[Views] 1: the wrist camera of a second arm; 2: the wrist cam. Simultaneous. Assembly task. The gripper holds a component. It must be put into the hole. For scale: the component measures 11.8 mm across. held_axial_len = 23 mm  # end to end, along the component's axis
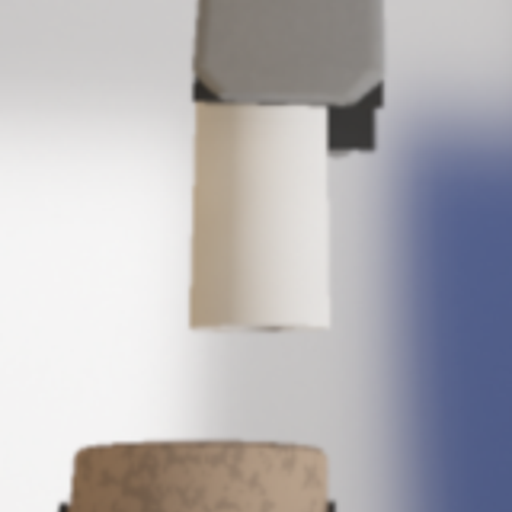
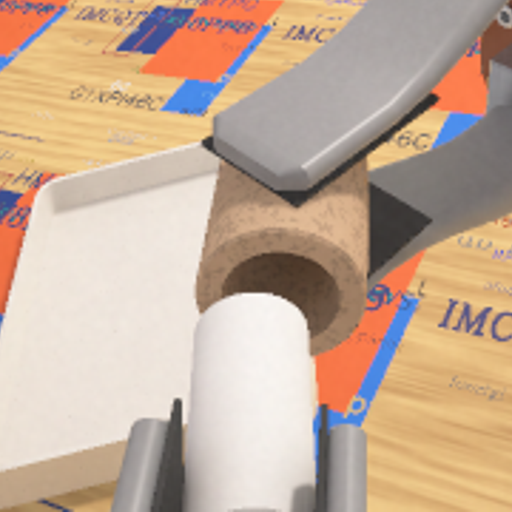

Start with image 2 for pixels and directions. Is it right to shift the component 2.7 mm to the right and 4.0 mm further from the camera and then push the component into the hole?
Not yet. Tilt the component's tail end 5.7° to the left, pivoting on its tip. Then make that move, and slide it straight in.
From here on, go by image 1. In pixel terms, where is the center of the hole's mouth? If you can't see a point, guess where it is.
[201, 449]
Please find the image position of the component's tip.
[258, 328]
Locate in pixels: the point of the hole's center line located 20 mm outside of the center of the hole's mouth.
[211, 189]
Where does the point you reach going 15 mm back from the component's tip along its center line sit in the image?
[260, 146]
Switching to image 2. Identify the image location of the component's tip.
[251, 336]
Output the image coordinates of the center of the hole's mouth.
[280, 298]
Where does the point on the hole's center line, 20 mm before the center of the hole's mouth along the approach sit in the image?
[263, 464]
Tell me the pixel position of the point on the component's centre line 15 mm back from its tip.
[250, 473]
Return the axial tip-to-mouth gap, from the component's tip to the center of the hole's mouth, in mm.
9.1 mm
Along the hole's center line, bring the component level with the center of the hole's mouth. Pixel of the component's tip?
[260, 269]
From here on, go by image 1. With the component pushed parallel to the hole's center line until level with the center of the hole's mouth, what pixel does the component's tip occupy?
[256, 452]
